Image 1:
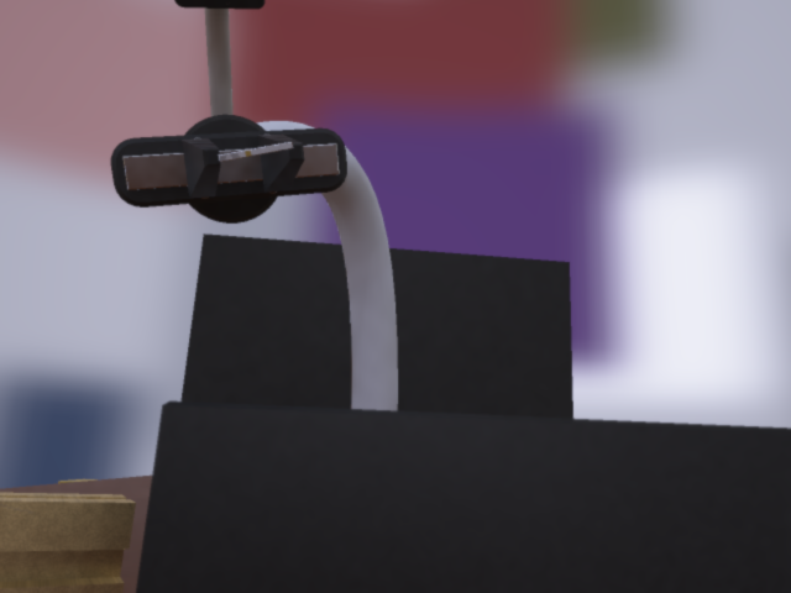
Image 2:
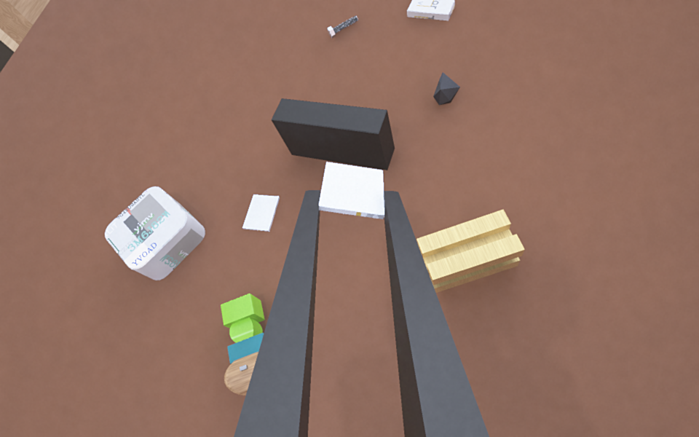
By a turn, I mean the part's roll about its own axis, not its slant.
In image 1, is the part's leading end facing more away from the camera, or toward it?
toward

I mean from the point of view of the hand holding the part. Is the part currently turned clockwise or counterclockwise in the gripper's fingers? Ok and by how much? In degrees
7° clockwise

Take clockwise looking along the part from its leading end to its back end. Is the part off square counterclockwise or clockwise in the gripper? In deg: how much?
7° counterclockwise

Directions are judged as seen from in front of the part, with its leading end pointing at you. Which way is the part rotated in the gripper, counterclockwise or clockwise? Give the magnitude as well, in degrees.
7° counterclockwise
